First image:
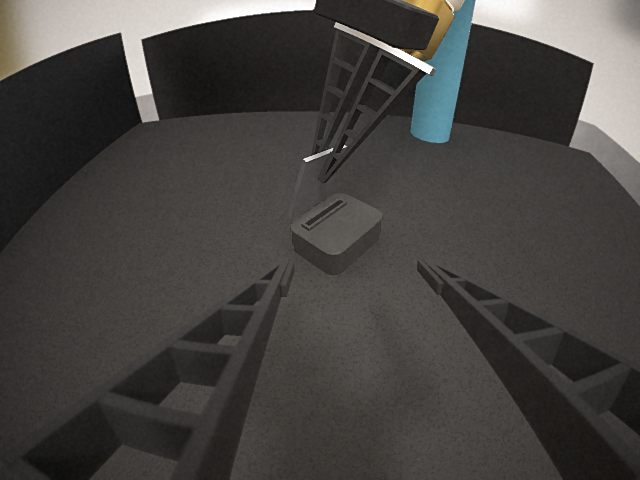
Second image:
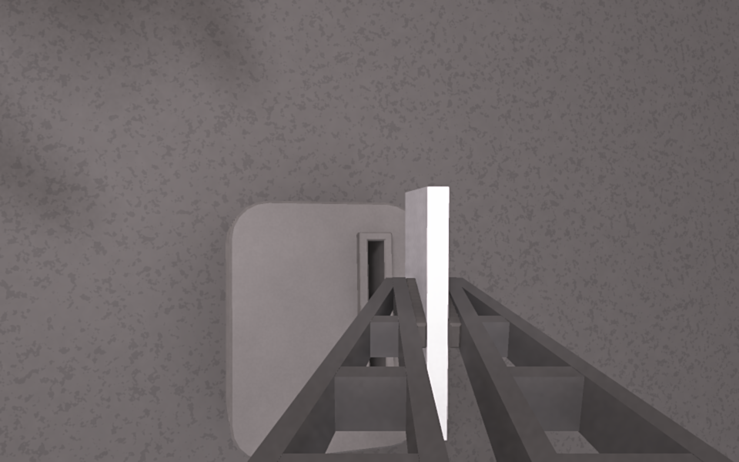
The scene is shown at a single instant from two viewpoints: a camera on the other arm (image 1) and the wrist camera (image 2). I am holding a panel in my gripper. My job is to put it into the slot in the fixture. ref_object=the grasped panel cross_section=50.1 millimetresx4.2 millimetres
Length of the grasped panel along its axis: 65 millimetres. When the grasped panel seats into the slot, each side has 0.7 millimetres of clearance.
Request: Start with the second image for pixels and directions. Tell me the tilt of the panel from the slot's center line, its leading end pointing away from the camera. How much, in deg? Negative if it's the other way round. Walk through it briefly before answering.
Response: Leading end at (411, 272)
50 mm back along its center line: (429, 301)
If it were straight, that would be at (492, 276)
The difference has a component of 53.7 px closer to the camera
At about 4.06 px/mm, that's 53.7 / 4.06 = 13.2 mm
Its rear end leans asin(13.2 / 50) = 15° that way, so its leading end points farther from the camera
Answer: 15
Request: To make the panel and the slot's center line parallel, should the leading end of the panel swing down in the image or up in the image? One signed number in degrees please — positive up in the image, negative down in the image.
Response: -9
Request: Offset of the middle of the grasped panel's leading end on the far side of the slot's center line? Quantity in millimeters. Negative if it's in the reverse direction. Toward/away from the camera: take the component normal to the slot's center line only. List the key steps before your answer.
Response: The second image: leading end at (411, 272), slot at (377, 319)
The first image: leading end at (308, 206), slot at (325, 211)
Let g be the gap along the axis, d the offset away from the second image's camera, and s the offset downward in the second image
s ≈ -16.5 mm
In the second image it looks 5.9 mm out along the axis: 0.32 g + 0.94 d + 0.13 s = 5.9
In the first image it looks 5.5 mm out along the axis: 0.79 g + 0.5 d + 0.36 s = 5.5
Solving: g = 11.6 mm, d = 4.6 mm
Answer: 4.6
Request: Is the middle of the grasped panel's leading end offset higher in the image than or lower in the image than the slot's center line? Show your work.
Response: Leading end at (411, 272), slot at (377, 319)
Gap along the axis ≈ 11.4 mm
Pushed straight in, it lands at (399, 271)
Its miss has a component of 50.1 px up in the image
Scale that way ≈ 3.04 px/mm
Offset = 50.1 / 3.04 = 16.5 mm
Answer: Higher
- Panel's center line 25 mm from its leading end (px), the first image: (314, 187)
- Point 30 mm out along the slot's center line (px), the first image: (324, 186)
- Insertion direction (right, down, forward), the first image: [0.01, 0.73, 0.68]
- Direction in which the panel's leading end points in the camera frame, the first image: [-0.27, 0.62, 0.73]
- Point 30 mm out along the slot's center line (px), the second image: (410, 329)
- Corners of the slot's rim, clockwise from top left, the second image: (368, 240), (384, 240), (387, 397), (370, 399)
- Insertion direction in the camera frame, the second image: [-0.29, 0.06, 0.96]
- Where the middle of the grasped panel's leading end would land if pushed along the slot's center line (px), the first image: (308, 215)
